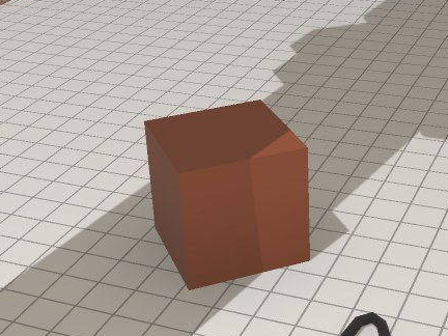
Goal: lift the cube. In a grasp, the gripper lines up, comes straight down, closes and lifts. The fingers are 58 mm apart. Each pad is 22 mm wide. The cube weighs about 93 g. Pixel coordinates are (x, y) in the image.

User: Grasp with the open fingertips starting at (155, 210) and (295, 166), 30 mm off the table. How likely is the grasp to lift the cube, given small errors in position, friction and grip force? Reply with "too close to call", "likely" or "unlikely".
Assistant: too close to call
